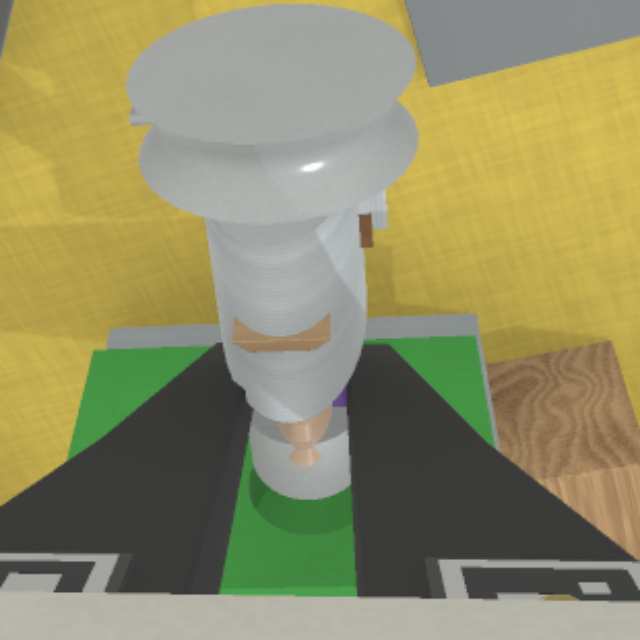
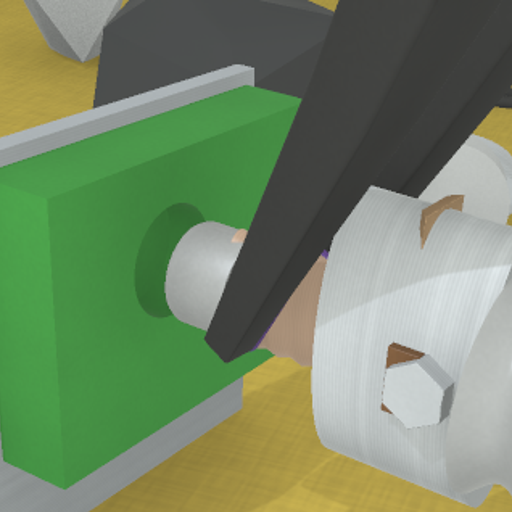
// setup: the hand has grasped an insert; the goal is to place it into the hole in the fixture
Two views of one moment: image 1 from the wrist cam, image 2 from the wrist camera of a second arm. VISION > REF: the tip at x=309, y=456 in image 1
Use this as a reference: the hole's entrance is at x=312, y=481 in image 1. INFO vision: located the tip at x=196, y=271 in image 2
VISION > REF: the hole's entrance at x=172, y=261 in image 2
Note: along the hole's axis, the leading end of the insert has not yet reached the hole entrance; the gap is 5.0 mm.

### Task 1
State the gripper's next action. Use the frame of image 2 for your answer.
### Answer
It's lined up and straight, so slide it straight in.
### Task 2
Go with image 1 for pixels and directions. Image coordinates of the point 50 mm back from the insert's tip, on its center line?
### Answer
x=281, y=180
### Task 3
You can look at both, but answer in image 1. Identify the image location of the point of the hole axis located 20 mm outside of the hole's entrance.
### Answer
x=302, y=383
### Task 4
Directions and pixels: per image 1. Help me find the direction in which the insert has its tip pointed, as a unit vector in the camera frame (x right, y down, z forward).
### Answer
[0.10, 0.87, 0.48]
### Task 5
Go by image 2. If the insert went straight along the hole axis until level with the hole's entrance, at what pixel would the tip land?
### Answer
x=172, y=263
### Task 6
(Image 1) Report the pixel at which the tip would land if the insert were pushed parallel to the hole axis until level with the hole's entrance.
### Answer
x=312, y=479
